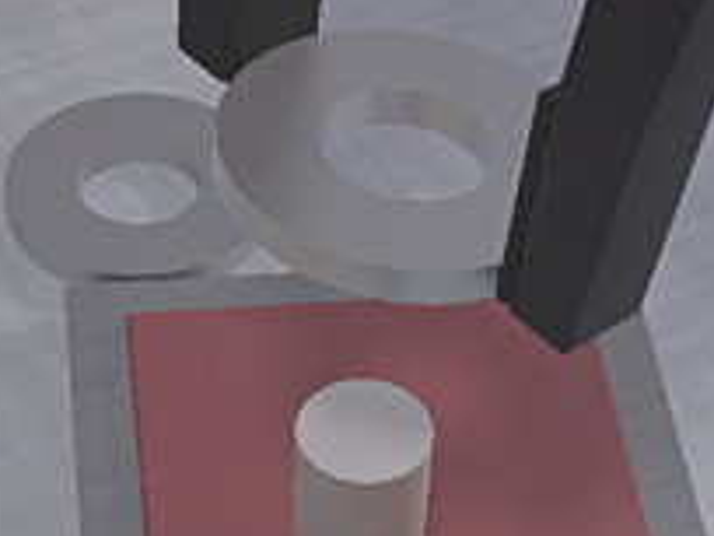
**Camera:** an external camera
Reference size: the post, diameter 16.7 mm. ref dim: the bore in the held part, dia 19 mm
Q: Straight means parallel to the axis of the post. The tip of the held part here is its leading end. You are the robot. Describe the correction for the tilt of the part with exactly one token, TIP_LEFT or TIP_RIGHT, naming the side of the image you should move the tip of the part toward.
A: TIP_RIGHT

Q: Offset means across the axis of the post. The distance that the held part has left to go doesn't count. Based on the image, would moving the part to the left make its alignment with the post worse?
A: No

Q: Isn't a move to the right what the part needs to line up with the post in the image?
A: No

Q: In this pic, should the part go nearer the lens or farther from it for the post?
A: Nearer

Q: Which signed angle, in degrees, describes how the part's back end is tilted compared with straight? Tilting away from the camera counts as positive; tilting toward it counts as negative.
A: +4°
